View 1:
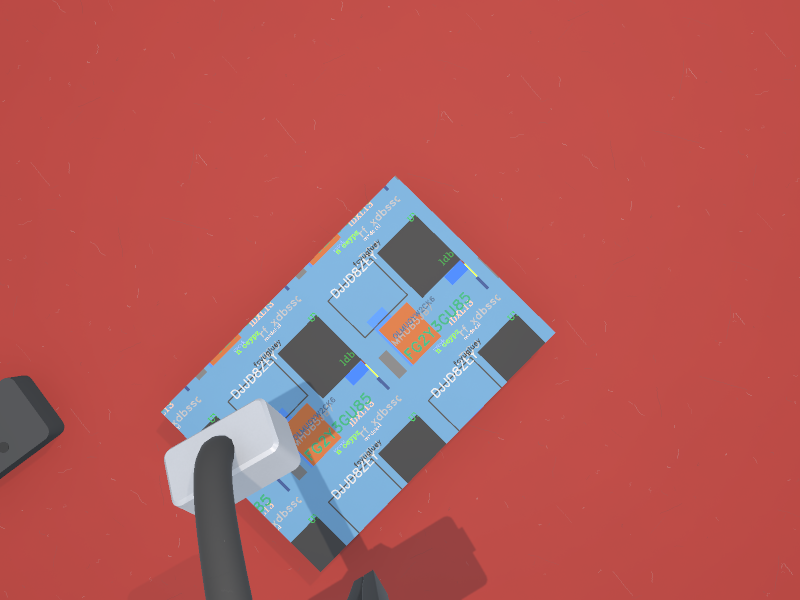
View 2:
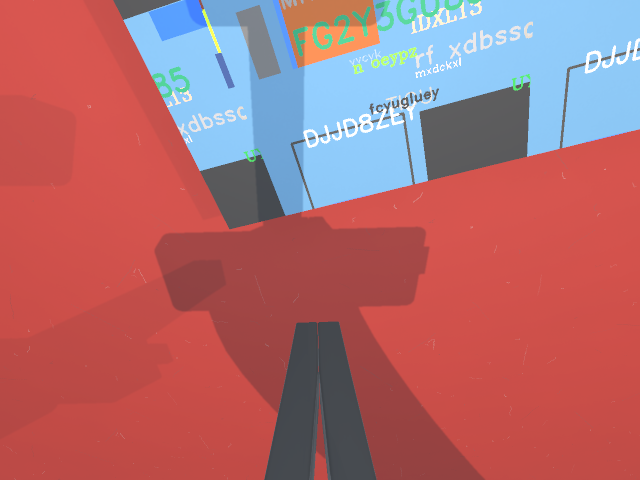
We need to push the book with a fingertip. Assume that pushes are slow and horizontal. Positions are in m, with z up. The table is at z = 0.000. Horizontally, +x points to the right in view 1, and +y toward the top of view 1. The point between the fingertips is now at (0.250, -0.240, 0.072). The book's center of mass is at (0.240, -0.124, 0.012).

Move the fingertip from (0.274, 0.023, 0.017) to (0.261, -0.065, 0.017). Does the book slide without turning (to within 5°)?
Yes.
